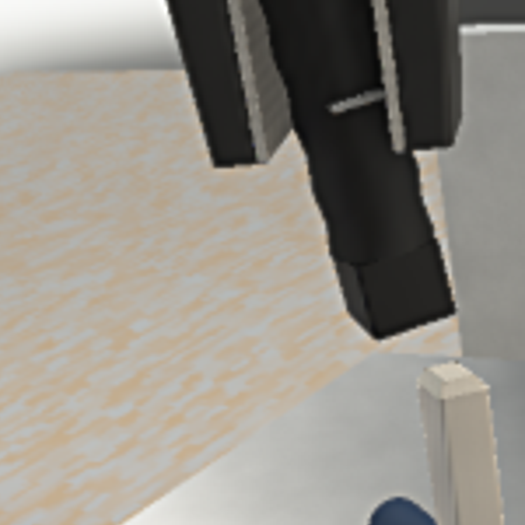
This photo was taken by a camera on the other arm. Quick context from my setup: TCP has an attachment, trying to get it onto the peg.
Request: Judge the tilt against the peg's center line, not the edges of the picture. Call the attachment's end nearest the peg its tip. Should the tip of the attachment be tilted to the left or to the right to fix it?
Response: The tip should be tilted to the left.

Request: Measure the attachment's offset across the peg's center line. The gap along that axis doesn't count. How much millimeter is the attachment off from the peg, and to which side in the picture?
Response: 5.8 mm to the left

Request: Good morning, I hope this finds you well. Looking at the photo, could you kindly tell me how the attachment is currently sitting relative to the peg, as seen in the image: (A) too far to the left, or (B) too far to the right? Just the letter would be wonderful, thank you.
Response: A

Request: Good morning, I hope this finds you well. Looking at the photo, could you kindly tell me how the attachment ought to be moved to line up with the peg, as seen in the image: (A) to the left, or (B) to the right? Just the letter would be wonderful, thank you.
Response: B

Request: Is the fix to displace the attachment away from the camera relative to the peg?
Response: Yes

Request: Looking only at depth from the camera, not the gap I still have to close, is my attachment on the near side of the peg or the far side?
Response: It's on the near side.

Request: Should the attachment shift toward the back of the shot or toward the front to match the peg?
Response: Toward the back

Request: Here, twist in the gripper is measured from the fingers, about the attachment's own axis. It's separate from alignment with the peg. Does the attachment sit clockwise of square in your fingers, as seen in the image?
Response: No

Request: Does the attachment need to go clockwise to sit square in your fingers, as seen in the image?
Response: Yes
